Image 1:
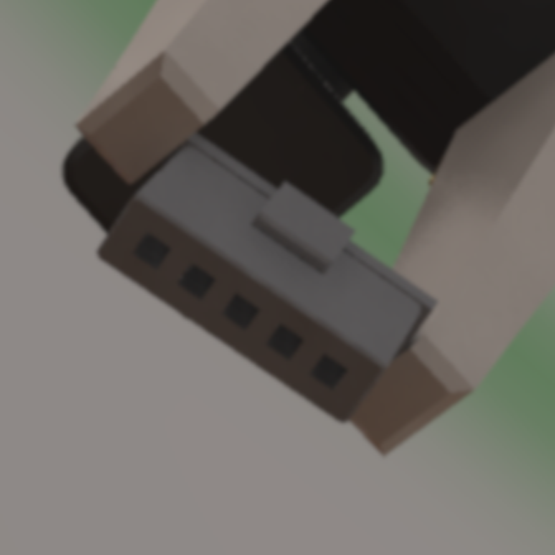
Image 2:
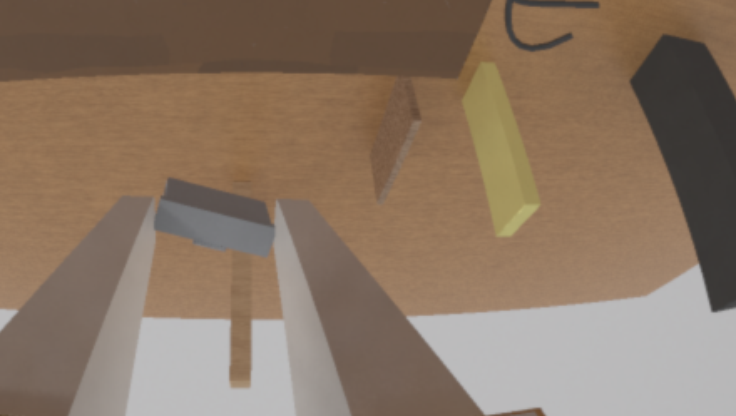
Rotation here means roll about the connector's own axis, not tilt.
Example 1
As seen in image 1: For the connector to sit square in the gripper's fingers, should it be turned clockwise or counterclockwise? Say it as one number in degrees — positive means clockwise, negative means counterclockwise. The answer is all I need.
15
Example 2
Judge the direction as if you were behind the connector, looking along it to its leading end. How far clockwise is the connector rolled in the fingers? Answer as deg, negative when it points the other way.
15
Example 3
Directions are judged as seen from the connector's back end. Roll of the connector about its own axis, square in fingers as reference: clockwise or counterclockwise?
Clockwise
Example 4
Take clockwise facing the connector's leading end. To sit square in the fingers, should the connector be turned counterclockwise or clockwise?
Clockwise
